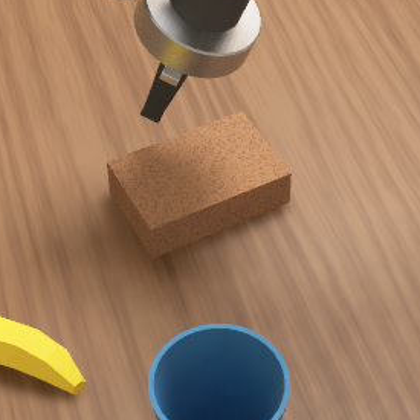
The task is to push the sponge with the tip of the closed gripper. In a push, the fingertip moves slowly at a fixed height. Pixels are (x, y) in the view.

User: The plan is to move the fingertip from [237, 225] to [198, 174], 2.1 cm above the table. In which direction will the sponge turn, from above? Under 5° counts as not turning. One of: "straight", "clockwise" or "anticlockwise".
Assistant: straight
